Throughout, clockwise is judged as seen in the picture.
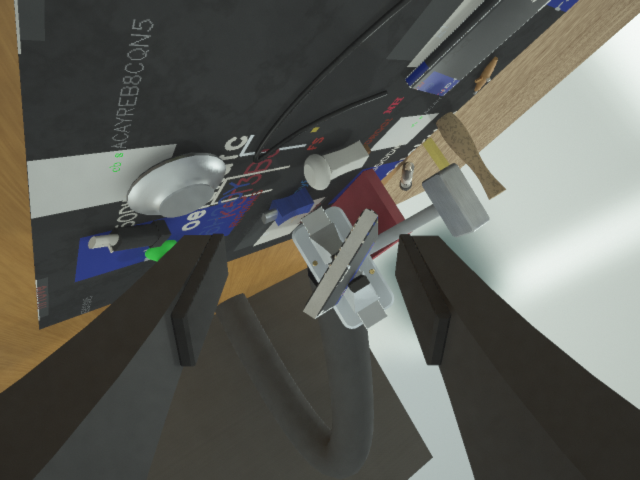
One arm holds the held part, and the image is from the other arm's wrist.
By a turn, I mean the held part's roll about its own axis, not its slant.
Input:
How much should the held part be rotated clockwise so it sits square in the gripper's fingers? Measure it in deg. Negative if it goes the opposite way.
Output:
28
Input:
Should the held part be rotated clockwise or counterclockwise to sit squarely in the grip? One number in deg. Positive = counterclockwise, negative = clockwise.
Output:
-28
